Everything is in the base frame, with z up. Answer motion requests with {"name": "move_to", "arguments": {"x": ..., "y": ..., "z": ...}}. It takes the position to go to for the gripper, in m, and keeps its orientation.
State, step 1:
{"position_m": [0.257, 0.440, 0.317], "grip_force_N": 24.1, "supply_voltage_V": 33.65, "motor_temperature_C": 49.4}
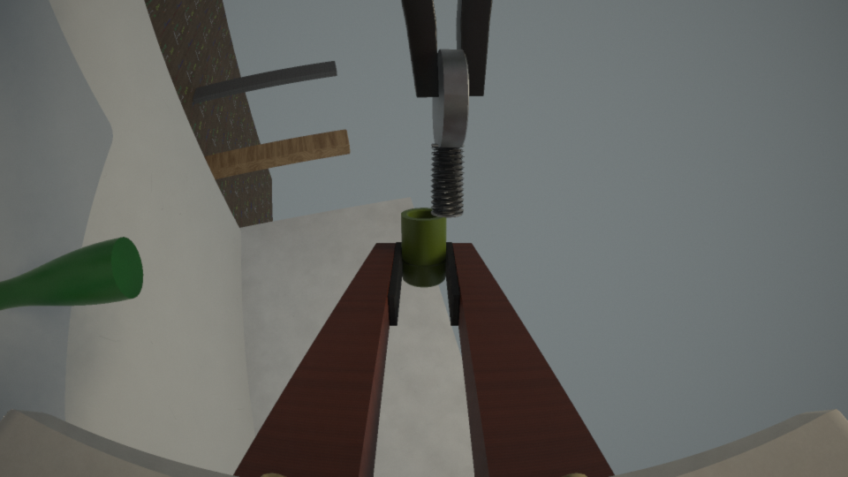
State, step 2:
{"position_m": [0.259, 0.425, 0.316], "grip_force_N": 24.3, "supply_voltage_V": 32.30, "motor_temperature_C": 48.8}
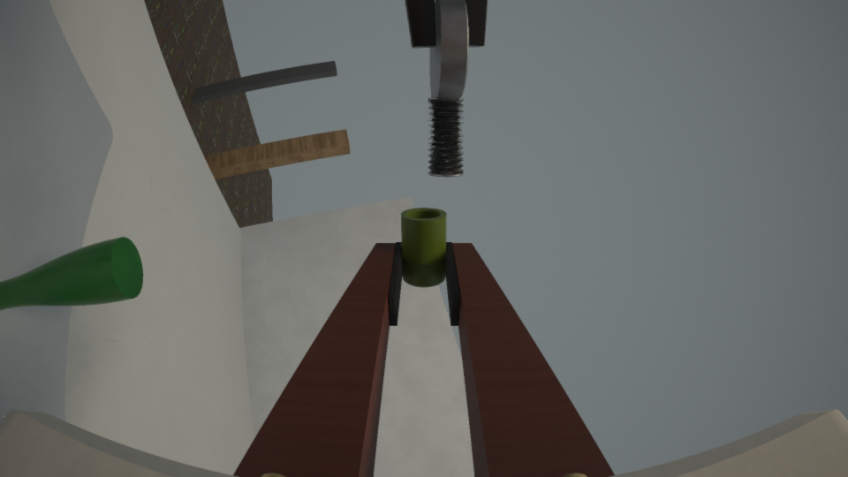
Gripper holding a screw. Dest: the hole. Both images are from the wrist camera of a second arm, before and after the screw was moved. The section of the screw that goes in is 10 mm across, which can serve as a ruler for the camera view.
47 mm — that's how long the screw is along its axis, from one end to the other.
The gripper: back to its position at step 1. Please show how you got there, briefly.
Now at [0.259, 0.425, 0.316]
Move by [-0.002, 0.015, 0.001]
x: 0.259 - 0.002 = 0.257
y: 0.425 + 0.015 = 0.440
z: 0.316 + 0.001 = 0.317
Answer: {"name": "move_to", "arguments": {"x": 0.257, "y": 0.440, "z": 0.317}}

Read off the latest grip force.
24.3 N
